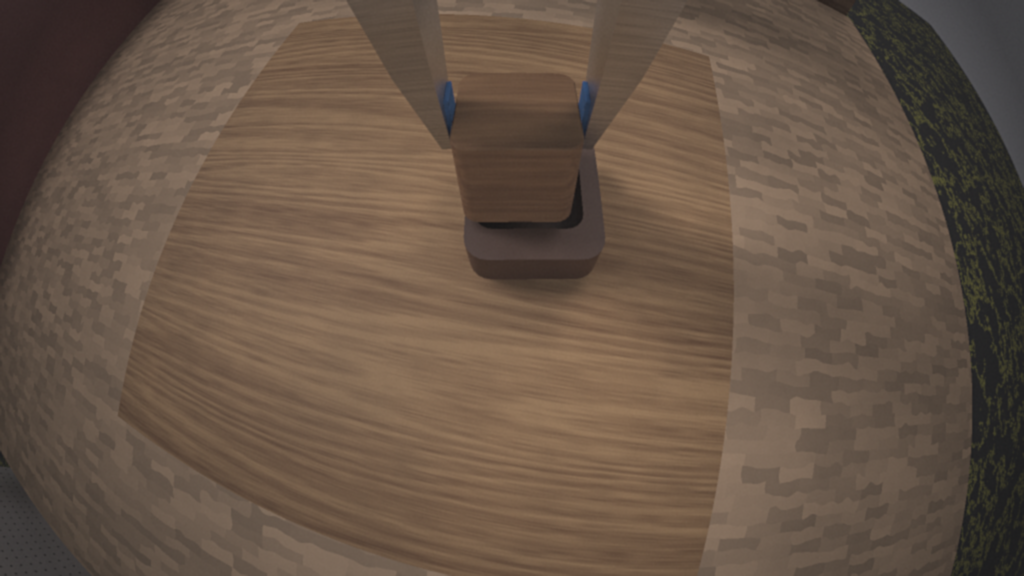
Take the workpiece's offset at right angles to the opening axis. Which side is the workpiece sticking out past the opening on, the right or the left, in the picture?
left
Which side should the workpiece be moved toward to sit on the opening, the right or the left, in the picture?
right
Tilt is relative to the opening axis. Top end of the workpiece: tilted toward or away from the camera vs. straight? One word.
away
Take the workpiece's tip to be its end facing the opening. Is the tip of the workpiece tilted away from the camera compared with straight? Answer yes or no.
no
